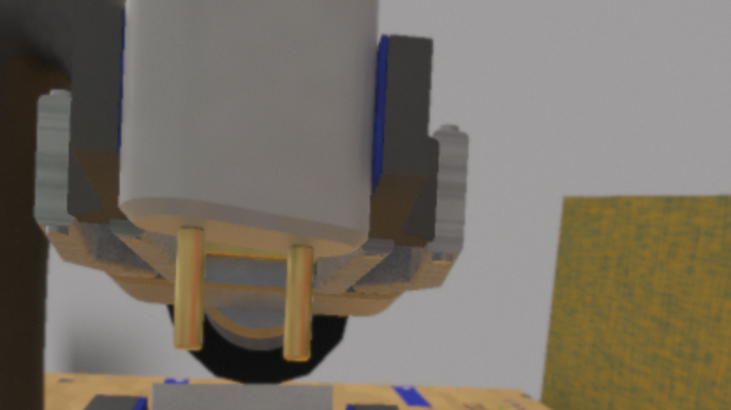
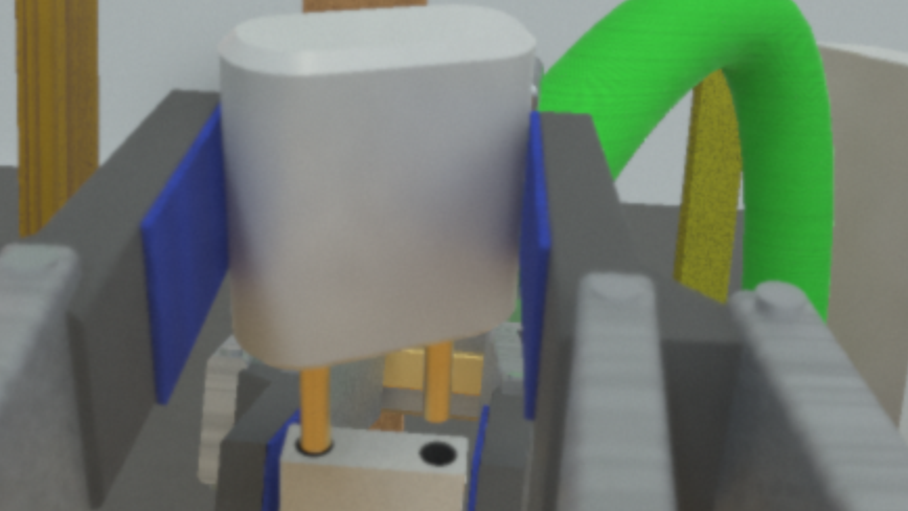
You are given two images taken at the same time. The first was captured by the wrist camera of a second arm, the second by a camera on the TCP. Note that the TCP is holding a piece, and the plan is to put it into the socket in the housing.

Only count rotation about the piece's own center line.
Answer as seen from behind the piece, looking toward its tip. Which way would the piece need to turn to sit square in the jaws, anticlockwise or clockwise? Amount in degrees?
clockwise, 25.4 degrees
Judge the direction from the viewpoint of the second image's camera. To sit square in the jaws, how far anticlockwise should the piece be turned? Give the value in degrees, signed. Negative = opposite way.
-25.4
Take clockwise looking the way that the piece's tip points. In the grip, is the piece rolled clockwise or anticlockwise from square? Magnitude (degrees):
anticlockwise, 25.4 degrees
